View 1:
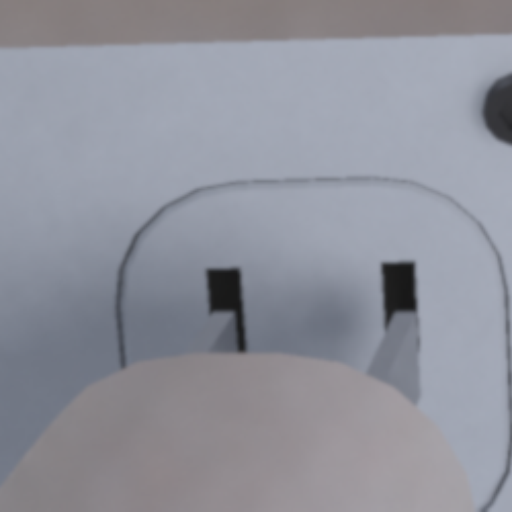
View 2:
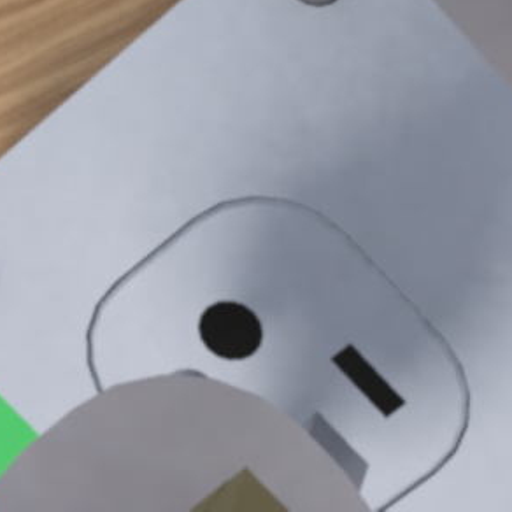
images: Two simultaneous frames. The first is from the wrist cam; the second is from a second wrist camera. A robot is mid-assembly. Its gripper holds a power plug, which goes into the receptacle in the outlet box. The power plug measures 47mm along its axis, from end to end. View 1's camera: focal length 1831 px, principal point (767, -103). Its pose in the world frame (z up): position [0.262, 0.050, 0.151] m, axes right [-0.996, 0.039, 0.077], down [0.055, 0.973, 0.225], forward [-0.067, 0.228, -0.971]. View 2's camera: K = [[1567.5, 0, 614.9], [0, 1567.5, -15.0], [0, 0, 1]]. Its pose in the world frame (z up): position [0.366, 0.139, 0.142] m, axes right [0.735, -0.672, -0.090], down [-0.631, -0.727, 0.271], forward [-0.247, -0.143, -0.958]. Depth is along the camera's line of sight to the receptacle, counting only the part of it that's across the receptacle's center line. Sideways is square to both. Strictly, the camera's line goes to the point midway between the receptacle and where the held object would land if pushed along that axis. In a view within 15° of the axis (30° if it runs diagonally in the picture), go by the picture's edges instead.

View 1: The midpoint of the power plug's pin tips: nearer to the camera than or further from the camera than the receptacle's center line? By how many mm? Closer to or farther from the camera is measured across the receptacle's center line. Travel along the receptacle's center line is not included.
Nearer, 1.1 mm
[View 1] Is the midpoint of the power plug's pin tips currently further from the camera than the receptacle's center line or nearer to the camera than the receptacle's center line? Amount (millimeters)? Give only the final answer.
Nearer, 1.1 mm
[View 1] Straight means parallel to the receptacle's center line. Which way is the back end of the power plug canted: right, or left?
It's canted left.
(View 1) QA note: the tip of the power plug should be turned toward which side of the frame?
Left
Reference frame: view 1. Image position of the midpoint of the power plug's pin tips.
(323, 418)
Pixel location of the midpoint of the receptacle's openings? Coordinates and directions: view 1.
(318, 373)
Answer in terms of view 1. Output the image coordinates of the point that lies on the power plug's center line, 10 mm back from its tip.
(284, 494)
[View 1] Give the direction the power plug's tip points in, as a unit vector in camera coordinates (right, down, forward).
[0.01, -0.22, 0.98]
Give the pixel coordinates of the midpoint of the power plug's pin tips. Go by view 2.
(239, 442)
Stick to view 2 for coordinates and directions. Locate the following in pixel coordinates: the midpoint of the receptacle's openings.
(276, 378)
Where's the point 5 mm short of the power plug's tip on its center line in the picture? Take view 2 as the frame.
(223, 474)
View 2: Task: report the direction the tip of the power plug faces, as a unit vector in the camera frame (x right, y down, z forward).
[0.01, -0.22, 0.98]
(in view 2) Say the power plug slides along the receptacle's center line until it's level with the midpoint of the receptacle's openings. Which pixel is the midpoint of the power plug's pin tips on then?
(267, 393)
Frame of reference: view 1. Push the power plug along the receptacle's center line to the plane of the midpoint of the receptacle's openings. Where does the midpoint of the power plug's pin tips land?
(339, 366)
